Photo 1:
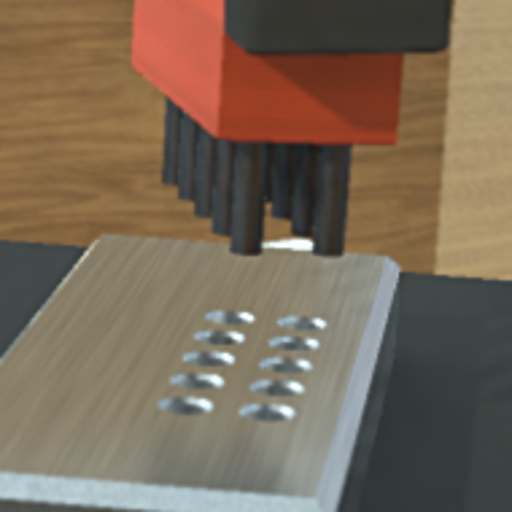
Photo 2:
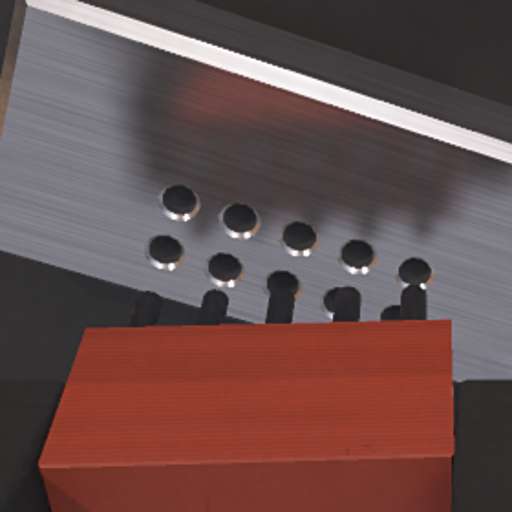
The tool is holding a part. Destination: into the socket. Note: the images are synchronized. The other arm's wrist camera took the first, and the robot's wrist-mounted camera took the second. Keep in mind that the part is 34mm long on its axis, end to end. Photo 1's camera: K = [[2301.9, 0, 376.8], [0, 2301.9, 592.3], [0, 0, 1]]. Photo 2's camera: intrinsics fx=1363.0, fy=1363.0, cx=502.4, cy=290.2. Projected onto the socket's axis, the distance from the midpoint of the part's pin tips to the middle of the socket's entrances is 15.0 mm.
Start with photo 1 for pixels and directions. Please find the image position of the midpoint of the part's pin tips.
x=247, y=216
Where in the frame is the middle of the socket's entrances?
x=247, y=361
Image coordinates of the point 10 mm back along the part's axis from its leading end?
x=254, y=116
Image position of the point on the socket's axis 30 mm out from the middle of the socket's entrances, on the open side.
x=259, y=68
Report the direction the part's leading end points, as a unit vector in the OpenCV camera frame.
[-0.08, 0.93, 0.35]
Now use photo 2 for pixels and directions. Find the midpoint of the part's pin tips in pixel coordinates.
x=285, y=324
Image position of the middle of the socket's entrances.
x=290, y=263
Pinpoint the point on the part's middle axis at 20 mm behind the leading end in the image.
x=269, y=430
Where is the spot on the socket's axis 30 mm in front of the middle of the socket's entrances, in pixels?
x=262, y=401
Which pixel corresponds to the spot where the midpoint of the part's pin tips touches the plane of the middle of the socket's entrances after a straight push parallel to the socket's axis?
x=297, y=260
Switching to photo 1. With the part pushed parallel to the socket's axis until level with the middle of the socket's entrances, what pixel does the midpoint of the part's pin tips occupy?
x=241, y=359
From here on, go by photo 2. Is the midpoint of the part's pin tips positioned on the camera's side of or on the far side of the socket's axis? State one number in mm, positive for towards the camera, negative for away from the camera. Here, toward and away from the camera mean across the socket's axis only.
0.6
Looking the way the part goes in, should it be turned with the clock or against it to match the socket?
With it
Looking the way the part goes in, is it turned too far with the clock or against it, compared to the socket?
Against it
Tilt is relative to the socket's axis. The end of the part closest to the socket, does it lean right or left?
It leans left.
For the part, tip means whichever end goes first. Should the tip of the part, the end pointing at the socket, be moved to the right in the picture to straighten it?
Yes
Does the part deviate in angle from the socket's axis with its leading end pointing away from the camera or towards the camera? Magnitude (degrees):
Towards, 1 deg
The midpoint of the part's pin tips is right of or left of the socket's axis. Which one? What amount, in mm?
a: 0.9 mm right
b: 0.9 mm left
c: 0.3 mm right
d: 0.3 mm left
a
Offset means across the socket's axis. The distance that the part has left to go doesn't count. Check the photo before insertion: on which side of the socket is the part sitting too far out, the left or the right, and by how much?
The right, 0.9 mm
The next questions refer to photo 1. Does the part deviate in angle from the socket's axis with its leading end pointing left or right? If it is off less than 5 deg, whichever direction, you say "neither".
neither
